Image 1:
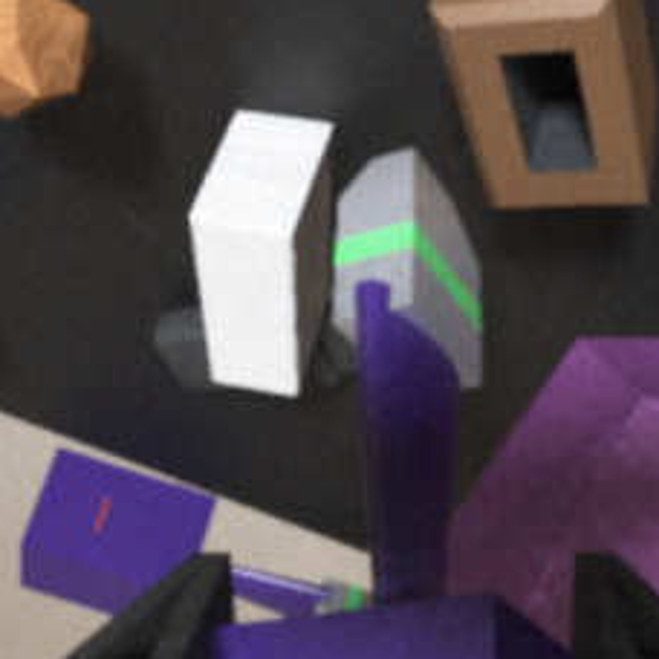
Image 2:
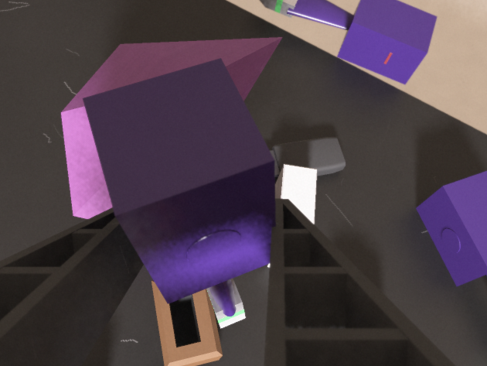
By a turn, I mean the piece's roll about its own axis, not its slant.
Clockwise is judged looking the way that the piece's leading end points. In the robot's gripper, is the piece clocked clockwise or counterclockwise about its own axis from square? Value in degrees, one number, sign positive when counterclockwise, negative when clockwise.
23

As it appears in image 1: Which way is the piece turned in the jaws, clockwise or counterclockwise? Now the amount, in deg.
23 degrees counterclockwise

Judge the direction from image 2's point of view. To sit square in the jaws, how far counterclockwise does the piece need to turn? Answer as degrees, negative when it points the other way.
-23
